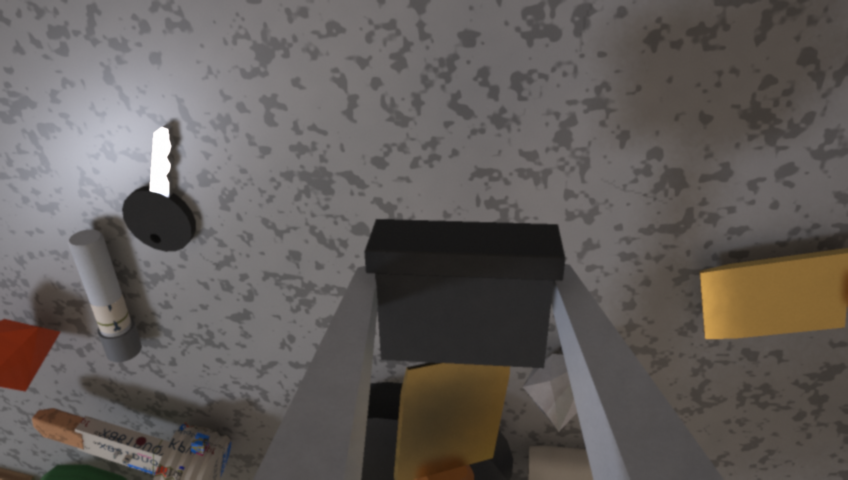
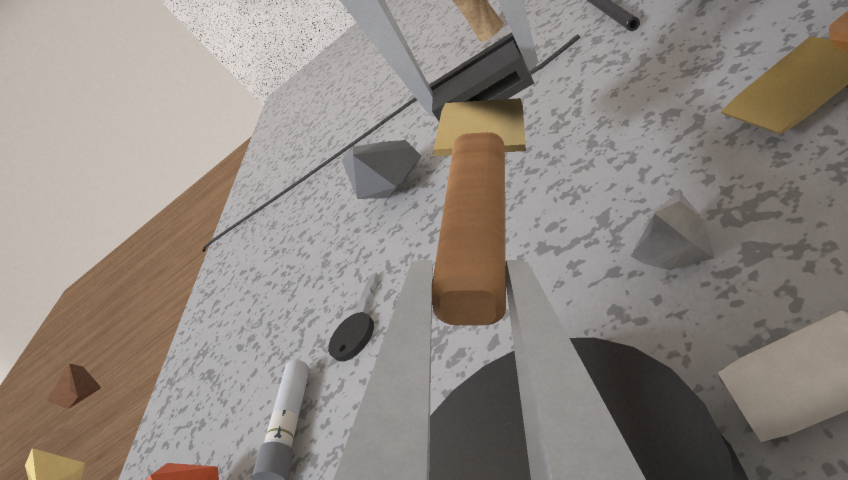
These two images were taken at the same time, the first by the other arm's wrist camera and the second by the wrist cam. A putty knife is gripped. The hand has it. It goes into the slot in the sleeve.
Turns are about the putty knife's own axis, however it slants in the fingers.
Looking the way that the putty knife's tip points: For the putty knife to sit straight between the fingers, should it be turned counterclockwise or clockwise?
clockwise

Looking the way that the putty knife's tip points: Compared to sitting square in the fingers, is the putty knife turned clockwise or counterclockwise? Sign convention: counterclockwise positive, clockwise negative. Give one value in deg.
5.7

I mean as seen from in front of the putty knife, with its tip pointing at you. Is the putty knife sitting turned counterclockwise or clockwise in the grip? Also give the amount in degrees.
clockwise, 5.7 deg

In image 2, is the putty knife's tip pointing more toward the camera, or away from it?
away

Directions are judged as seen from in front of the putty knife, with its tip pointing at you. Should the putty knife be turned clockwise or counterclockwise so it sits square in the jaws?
counterclockwise
